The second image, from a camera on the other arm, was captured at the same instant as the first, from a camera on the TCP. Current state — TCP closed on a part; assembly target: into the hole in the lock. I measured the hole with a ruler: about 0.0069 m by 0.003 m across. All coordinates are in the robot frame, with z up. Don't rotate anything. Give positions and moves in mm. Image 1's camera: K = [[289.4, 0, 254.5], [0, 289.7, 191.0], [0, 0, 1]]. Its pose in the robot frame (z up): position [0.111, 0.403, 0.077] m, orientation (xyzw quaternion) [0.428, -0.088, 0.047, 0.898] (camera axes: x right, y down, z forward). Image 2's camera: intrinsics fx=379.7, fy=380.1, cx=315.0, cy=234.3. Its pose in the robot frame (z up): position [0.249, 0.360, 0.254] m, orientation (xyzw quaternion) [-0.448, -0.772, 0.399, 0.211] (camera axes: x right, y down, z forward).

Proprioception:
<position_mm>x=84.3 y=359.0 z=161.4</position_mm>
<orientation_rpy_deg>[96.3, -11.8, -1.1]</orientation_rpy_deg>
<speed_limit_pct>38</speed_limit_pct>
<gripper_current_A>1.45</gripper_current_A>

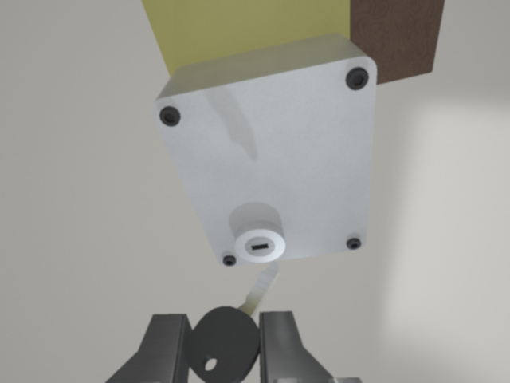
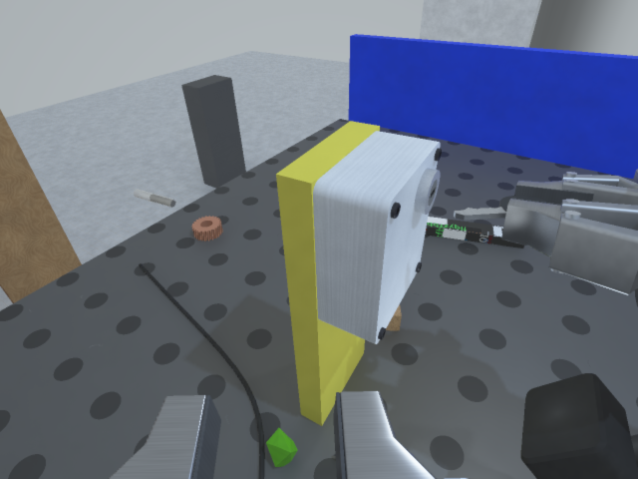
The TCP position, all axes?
x=84.3 y=359.0 z=161.4

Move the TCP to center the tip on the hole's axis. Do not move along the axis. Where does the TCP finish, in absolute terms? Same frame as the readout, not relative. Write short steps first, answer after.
Now at x=84.3 y=359.0 z=161.4
Move by x=-6.2 y=0.0 z=4.3
x: 84.3 - 6.2 = 78.1
y: 359.0 + 0.0 = 359.0
z: 161.4 + 4.3 = 165.7
Answer: x=78.1 y=359.0 z=165.7

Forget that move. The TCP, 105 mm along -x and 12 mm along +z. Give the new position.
x=-20.7 y=359.0 z=173.4
